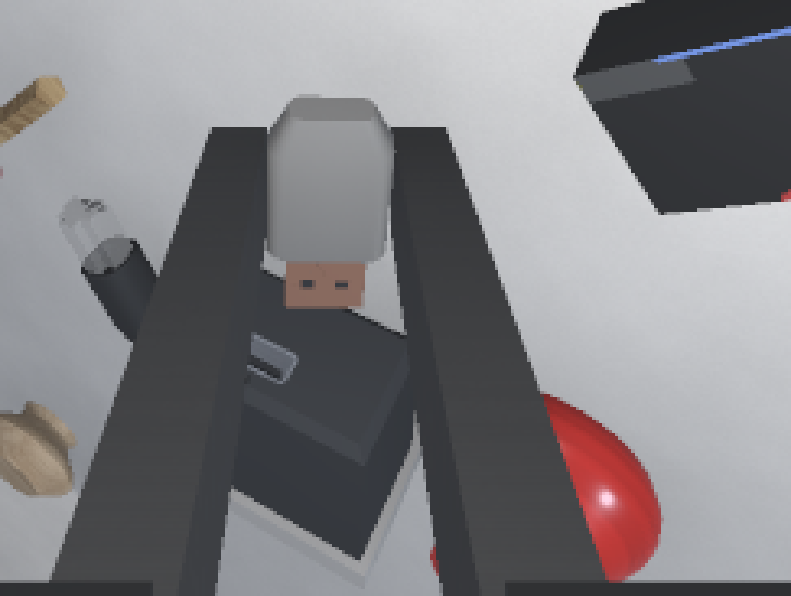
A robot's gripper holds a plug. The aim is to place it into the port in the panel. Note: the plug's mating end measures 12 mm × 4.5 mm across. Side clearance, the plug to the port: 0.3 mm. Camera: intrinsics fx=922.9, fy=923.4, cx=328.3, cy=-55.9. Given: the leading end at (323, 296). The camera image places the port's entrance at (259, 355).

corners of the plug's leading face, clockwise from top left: (286, 283), (361, 285), (362, 309), (285, 308)
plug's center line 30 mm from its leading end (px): (330, 156)
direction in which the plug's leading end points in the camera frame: [-0.03, 0.85, 0.52]
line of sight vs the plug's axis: 38 degrees
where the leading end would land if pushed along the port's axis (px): (324, 405)
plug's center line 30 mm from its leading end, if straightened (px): (323, 167)
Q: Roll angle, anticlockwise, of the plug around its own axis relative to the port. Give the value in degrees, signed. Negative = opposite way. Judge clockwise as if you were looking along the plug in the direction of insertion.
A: 28
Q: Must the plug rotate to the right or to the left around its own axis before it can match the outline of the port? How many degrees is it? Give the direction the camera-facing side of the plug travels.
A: left, 28 degrees
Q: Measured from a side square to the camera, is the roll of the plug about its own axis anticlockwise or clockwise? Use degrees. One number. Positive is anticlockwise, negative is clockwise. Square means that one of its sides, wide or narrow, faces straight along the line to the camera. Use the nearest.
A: 2
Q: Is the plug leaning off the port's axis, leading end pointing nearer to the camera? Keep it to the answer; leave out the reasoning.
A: yes
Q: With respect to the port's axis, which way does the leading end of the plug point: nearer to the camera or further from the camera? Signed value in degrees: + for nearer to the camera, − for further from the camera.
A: 4
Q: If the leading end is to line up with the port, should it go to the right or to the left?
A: left
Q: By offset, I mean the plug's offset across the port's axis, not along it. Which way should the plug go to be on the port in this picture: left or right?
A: left
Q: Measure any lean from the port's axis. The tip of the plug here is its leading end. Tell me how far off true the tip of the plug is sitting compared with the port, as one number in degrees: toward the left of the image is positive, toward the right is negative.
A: 2°
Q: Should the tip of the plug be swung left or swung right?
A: It should be swung right.
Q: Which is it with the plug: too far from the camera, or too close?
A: Too close to the camera, 10 mm.
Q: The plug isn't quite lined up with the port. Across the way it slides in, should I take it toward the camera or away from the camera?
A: away
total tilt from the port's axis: 4 degrees
